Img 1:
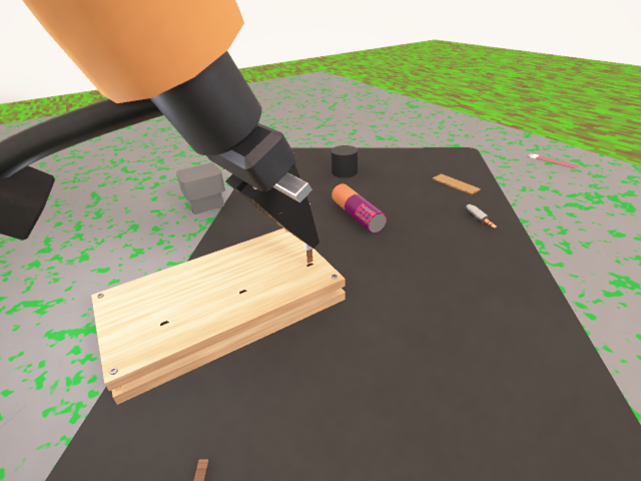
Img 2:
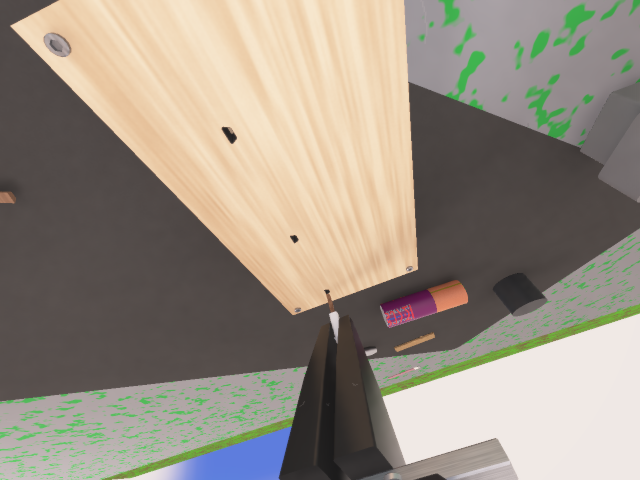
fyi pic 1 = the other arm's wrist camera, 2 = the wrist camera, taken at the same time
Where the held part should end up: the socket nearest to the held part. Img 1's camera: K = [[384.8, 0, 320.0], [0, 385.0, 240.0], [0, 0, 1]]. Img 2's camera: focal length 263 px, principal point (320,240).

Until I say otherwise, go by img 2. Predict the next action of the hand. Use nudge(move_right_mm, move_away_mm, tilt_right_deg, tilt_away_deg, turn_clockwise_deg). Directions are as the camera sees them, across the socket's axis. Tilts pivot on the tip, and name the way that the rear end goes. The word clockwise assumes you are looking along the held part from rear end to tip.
nudge(0.0, -0.1, 0, 0, 0)
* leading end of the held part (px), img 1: (309,261)
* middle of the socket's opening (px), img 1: (309,264)
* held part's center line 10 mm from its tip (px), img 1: (308,251)
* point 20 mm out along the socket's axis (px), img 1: (308,243)
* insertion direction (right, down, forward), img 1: [0.05, 0.82, 0.56]
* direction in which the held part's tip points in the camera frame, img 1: [0.05, 0.82, 0.57]
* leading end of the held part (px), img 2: (328,295)
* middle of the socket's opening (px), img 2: (327,291)
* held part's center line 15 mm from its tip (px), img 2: (334,317)
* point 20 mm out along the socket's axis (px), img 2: (335,321)
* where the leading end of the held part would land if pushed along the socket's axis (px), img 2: (327,291)
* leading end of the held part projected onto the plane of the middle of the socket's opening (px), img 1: (309,264)
